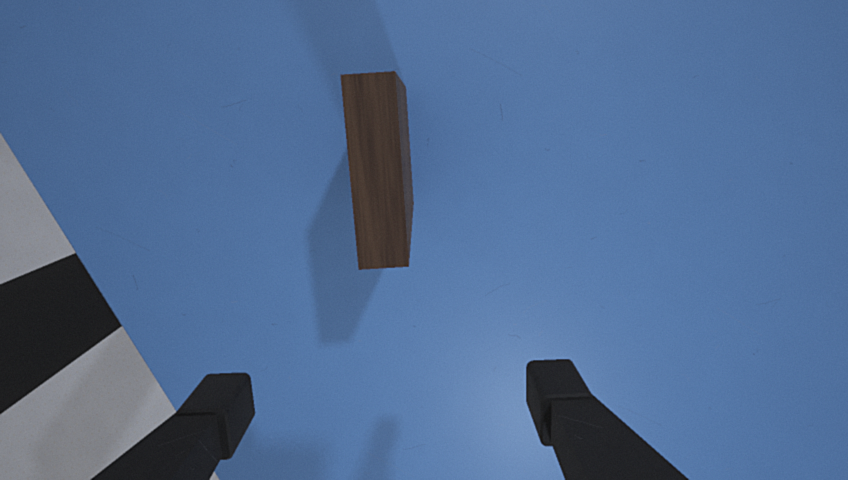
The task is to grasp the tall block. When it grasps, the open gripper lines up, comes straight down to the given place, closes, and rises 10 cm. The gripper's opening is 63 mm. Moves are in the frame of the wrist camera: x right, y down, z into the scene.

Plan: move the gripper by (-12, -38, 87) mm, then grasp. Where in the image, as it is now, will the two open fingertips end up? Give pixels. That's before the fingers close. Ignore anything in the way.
(293, 234) and (454, 227)

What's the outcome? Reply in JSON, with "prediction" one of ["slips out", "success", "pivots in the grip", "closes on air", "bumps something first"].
{"prediction": "success"}
